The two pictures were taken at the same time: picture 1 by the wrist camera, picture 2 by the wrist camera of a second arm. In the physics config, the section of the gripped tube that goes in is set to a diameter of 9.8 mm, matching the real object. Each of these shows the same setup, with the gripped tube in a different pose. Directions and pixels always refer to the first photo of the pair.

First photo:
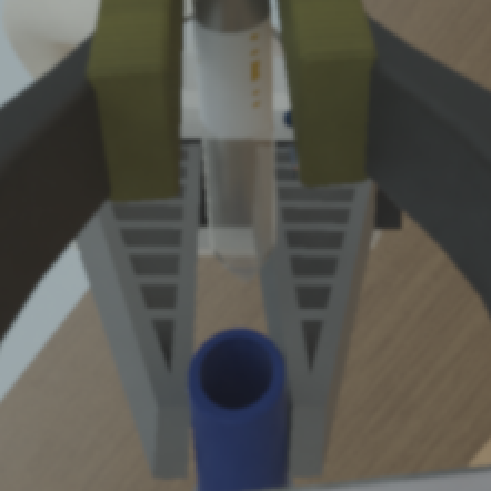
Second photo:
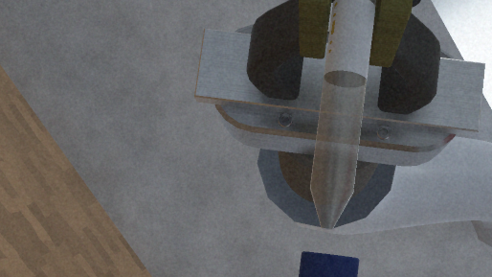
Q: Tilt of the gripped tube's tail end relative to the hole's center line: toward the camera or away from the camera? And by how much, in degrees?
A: toward, 4 deg
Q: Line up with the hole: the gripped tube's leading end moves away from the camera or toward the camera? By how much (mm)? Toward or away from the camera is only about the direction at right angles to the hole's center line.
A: toward, 11.2 mm
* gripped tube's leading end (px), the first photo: (245,276)

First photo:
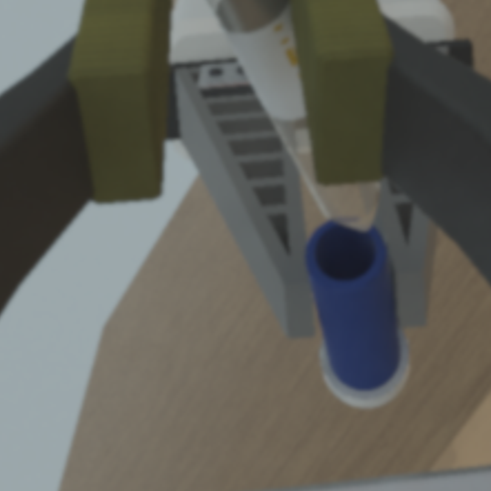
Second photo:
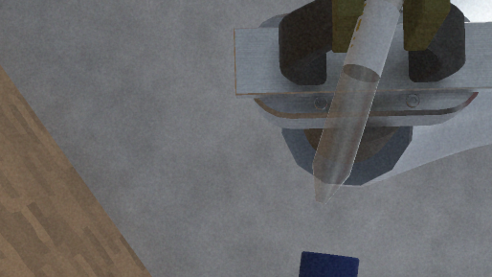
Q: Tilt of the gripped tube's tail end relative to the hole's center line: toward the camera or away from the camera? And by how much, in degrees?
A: toward, 3 deg
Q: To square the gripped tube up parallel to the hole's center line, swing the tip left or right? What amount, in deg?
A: left, 10 deg
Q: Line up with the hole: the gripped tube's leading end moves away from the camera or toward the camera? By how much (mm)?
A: away, 4.1 mm
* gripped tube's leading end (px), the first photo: (364,223)

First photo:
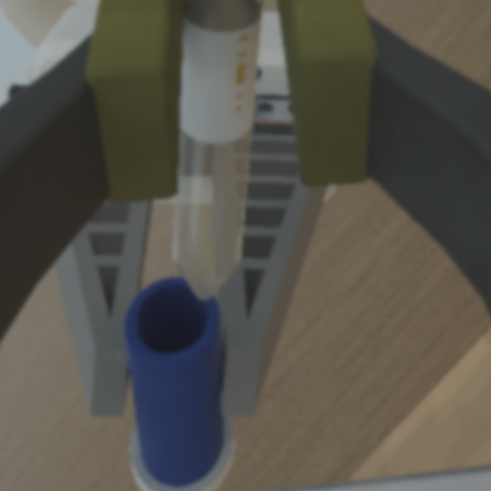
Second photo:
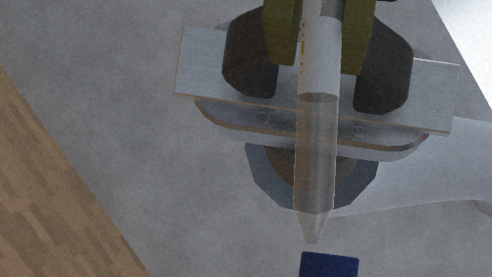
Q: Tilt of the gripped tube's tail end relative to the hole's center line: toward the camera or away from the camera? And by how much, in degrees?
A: away, 2 deg
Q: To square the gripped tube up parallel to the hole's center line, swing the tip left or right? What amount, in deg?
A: right, 5 deg
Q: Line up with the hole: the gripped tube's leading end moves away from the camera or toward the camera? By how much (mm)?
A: toward, 1.8 mm
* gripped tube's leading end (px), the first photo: (204,292)

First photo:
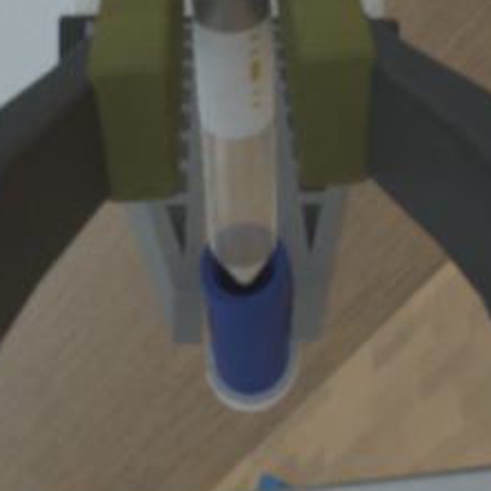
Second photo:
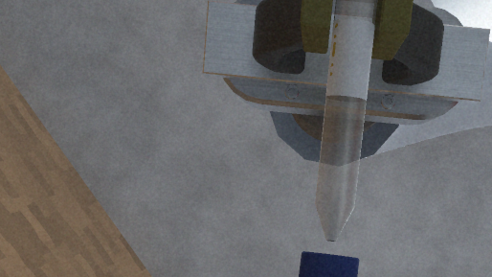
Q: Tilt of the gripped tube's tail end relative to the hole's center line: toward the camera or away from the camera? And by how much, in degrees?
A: away, 8 deg
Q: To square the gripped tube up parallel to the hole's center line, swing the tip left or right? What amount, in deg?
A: right, 1 deg
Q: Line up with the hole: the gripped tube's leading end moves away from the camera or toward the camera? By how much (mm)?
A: away, 4.0 mm
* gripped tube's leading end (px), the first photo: (245,276)
